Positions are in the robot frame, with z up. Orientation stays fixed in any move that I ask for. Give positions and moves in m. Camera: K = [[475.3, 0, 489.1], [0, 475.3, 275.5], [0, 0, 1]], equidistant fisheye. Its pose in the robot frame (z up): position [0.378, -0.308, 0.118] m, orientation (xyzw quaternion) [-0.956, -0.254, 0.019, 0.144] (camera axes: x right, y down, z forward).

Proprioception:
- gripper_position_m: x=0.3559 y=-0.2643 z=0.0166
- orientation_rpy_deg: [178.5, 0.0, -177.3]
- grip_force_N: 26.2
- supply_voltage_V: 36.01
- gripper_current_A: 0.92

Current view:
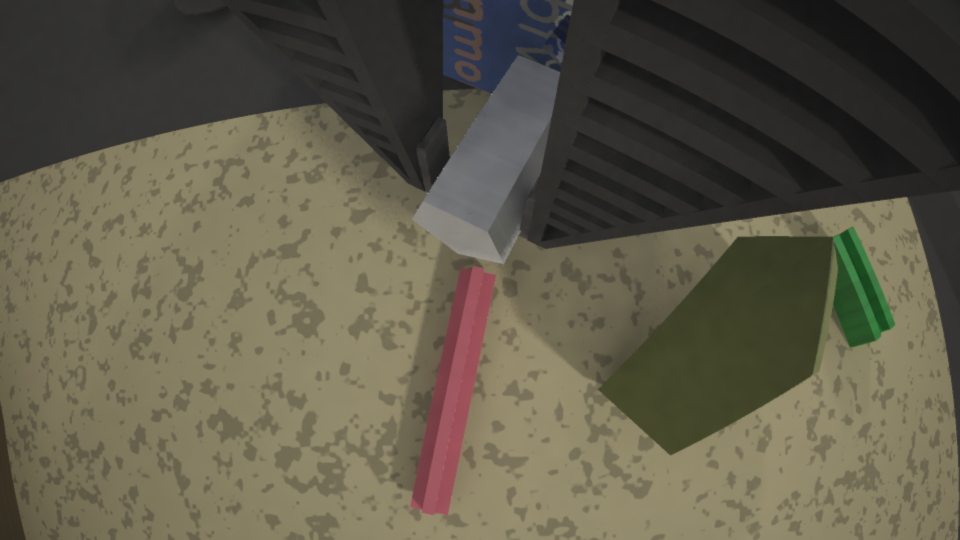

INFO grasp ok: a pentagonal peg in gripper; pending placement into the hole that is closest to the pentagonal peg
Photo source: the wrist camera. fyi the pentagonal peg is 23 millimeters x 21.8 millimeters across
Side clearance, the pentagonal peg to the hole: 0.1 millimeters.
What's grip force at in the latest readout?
26.2 N

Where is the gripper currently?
x=0.3559 y=-0.2643 z=0.0166

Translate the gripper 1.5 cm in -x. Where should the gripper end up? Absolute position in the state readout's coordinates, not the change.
x=0.3409 y=-0.2643 z=0.0166
